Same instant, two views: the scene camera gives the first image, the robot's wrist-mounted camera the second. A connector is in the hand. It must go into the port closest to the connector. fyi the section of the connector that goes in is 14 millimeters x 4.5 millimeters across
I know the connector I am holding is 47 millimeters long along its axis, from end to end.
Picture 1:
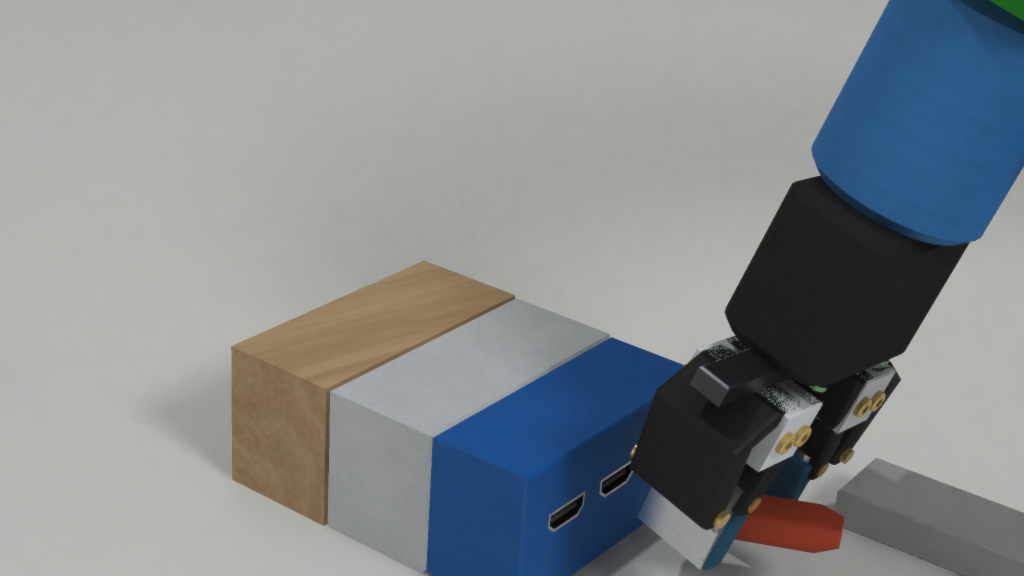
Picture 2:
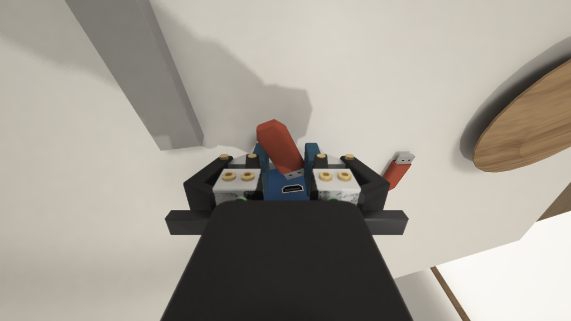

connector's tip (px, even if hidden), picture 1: (660, 501)
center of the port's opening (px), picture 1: (616, 479)
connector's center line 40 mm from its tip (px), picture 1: (813, 527)
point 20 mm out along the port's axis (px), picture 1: (679, 506)
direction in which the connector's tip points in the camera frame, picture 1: [-0.96, -0.14, 0.23]
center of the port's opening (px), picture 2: (292, 188)
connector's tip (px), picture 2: (296, 174)
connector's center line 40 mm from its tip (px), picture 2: (272, 134)
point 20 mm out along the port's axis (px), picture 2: (292, 170)
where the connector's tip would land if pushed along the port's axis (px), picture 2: (296, 189)
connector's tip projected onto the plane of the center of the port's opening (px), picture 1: (611, 480)

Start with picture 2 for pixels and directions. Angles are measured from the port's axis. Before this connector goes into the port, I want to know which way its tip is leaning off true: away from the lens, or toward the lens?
Away from the lens

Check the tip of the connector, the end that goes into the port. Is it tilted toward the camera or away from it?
Away from it

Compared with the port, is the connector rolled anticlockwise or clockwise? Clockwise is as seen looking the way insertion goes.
clockwise

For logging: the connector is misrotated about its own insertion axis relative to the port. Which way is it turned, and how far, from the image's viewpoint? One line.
clockwise 6 degrees

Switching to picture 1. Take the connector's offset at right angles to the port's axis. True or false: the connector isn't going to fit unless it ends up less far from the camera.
False

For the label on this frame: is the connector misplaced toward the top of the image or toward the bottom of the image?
Bottom

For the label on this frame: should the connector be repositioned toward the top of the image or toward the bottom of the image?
Top
